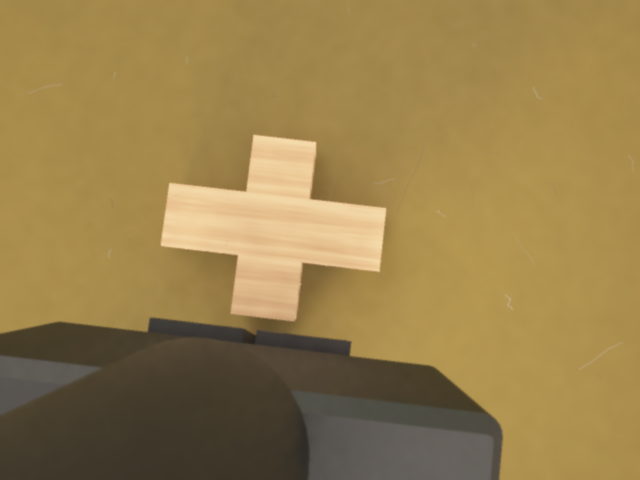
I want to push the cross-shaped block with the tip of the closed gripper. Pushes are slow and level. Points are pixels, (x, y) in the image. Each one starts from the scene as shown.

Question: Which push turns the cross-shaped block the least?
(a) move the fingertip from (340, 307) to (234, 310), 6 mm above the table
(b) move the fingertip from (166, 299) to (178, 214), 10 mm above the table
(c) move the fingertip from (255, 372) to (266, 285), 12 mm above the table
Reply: (c)

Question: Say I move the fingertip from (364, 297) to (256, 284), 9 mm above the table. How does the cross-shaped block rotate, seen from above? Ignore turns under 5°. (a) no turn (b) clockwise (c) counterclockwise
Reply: b

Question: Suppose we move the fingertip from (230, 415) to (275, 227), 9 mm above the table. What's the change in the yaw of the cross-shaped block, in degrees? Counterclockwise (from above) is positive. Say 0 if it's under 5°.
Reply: 0

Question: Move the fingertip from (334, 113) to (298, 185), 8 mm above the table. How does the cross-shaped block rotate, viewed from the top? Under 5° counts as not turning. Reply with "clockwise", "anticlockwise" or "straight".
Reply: straight

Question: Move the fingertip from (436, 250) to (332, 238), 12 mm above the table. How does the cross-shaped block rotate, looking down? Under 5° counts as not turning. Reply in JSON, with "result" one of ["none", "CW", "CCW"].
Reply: {"result": "none"}

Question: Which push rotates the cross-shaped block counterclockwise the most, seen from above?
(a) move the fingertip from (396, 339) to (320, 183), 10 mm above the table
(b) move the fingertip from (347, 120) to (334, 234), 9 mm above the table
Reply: (a)
